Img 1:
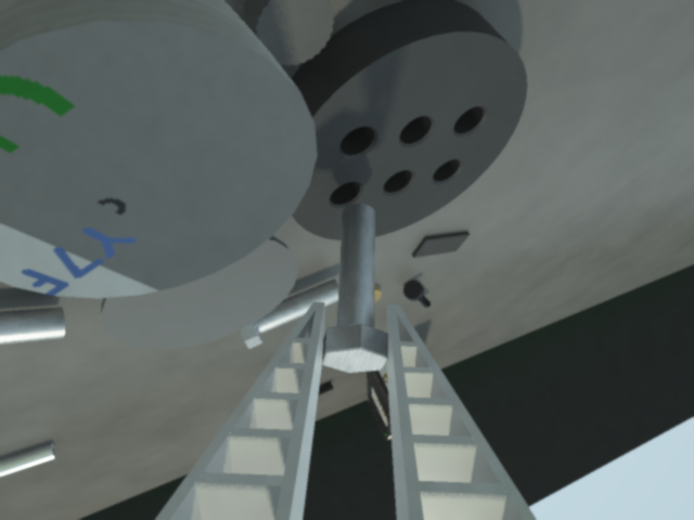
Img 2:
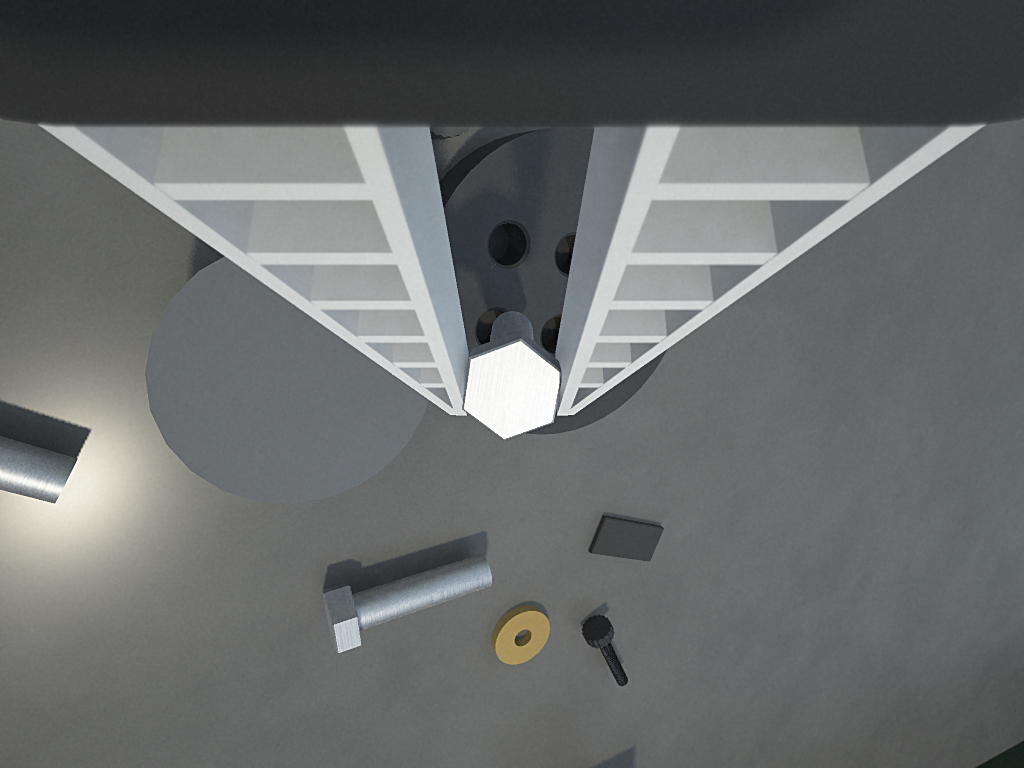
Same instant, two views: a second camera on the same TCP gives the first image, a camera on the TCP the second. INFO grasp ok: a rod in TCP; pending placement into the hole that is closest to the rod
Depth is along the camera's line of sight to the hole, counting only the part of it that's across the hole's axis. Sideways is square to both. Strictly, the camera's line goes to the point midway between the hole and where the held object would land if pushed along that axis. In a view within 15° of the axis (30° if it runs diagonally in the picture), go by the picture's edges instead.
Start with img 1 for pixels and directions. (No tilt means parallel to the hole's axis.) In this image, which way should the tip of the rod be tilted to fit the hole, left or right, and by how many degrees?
Left, 25 degrees
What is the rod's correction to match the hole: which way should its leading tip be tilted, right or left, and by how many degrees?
Left, 25 degrees
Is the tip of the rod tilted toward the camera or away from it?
away
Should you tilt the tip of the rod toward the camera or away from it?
toward
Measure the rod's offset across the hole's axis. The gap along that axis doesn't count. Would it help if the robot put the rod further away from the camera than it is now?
Yes
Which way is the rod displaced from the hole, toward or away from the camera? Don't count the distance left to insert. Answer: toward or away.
toward
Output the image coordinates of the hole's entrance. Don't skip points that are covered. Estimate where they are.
(346, 195)
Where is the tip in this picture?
(358, 213)
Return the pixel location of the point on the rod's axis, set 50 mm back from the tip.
(355, 330)
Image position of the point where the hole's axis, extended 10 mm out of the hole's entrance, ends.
(356, 213)
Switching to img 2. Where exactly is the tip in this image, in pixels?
(512, 331)
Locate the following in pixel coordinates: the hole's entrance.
(496, 330)
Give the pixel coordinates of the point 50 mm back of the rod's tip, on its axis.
(512, 376)
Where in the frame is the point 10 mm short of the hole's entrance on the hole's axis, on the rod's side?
(508, 336)
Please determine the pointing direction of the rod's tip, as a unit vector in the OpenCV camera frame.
[0.00, -0.30, 0.95]
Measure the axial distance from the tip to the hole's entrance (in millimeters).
12 mm
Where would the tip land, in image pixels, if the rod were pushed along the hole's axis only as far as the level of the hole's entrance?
(496, 324)
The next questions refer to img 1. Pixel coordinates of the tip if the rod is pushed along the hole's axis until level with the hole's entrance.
(346, 192)
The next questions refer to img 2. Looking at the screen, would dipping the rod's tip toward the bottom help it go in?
Yes
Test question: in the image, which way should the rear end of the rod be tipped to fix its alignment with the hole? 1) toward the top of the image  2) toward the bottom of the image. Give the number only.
1
